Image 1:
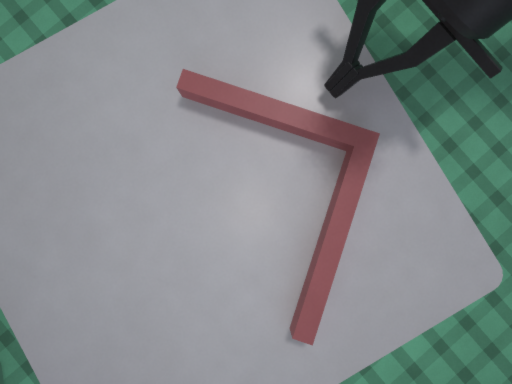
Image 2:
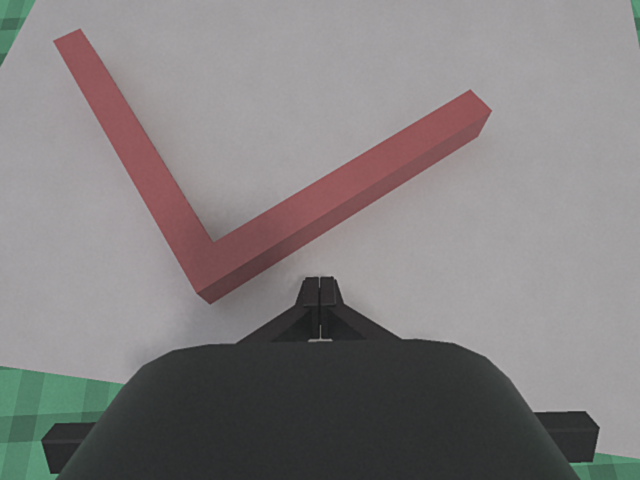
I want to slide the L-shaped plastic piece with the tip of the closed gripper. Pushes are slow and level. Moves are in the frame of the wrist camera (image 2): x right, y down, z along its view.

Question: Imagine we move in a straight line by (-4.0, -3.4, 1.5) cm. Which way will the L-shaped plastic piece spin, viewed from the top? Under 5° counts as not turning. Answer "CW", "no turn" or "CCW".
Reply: CW
